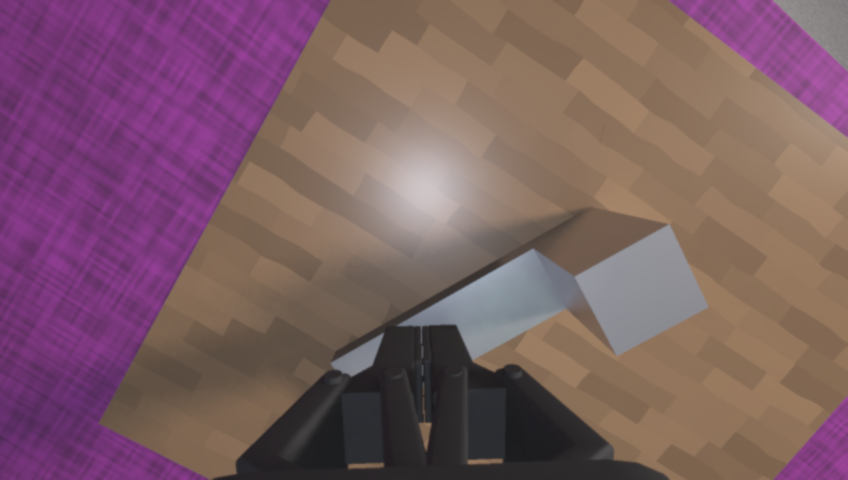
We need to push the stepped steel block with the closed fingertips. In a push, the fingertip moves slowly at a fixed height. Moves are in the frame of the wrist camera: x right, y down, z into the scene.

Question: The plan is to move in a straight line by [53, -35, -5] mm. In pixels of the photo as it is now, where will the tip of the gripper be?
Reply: [580, 252]

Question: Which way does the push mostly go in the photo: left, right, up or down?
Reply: right

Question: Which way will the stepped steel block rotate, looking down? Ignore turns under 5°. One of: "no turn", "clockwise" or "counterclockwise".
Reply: clockwise
